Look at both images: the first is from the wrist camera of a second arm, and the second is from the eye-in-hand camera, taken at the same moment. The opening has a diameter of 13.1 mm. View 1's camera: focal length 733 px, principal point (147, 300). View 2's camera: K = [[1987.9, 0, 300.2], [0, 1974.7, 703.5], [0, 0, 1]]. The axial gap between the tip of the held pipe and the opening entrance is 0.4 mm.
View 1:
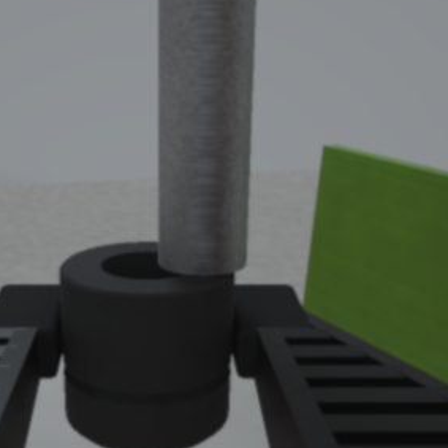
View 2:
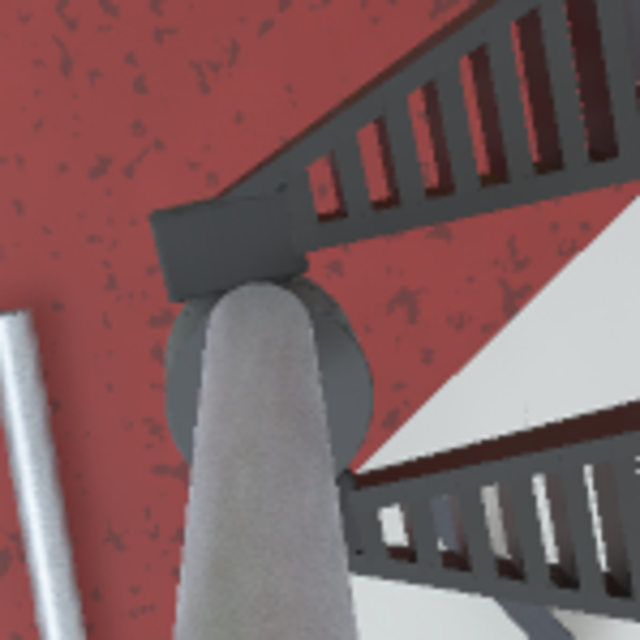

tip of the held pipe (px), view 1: (202, 263)
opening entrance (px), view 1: (147, 264)
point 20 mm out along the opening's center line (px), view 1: (147, 117)
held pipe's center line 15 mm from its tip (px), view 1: (204, 152)
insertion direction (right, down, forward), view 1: [0.00, 0.94, 0.35]
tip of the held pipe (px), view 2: (260, 336)
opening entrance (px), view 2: (269, 400)
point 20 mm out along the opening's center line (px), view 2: (278, 439)
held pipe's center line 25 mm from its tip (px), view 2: (260, 383)
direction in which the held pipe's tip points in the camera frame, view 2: [-0.02, -0.37, 0.93]
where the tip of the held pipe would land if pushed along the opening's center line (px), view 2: (259, 335)
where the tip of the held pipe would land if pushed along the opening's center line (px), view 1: (202, 265)

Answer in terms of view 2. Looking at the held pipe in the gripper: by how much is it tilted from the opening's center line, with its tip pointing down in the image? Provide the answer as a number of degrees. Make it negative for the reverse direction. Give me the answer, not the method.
-1

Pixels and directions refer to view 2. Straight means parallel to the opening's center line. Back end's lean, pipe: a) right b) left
b

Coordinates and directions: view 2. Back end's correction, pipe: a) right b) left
a

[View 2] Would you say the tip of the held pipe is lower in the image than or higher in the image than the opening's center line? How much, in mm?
7.6 mm higher

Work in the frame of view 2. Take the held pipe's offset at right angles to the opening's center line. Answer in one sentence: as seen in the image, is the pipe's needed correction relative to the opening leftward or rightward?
Its needed correction is rightward.

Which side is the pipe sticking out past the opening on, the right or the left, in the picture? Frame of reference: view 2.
left
